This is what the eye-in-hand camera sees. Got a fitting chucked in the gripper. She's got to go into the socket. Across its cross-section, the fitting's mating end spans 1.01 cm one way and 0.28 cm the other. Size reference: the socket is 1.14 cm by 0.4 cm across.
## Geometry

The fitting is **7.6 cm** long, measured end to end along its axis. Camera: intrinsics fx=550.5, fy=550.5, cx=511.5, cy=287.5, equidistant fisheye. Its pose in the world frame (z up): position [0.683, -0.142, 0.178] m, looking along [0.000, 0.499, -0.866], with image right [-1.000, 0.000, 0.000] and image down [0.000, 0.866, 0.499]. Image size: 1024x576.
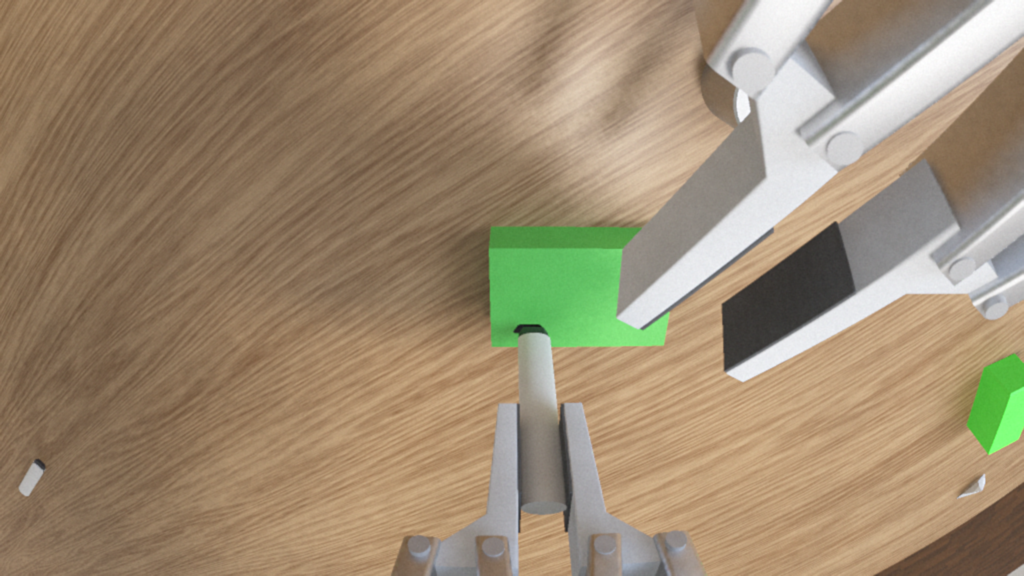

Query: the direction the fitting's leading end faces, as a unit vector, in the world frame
[0.00, 0.00, -1.00]

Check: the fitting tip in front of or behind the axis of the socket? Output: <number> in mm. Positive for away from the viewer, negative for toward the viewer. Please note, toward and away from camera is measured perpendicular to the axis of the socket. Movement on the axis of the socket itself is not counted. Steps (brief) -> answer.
Leading end at (533, 329), socket at (529, 328)
Gap along the axis ≈ 4.0 mm
Pushed straight in, it lands at (533, 323)
Its miss has a component of 5.0 px toward the viewer
Scale that way ≈ 2.36 px/mm
Offset = 5.0 / 2.36 = 2.1 mm
=> -2.1

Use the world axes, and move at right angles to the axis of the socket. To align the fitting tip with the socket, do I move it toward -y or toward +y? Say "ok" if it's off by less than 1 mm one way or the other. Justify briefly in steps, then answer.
Move to the right ≈ -1.4 mm, along [-1.00, -0.06, 0.00]
Move away from the viewer ≈ 2.1 mm, along [-0.06, 1.00, 0.00]
y: -1.4 × -0.06 + 2.1 × 1.0 = 2.2 mm
=> +y
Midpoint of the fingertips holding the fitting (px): (539, 425)
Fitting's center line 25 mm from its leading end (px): (536, 375)
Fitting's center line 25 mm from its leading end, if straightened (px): (536, 375)
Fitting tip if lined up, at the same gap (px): (529, 335)
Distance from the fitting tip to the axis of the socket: 2.5 mm
